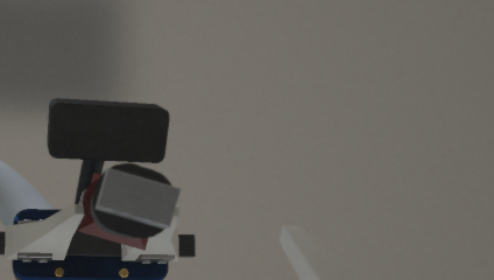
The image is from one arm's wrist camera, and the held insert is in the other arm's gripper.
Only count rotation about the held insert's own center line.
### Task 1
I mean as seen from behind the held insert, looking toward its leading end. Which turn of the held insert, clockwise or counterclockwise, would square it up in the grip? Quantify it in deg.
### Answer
clockwise, 15°
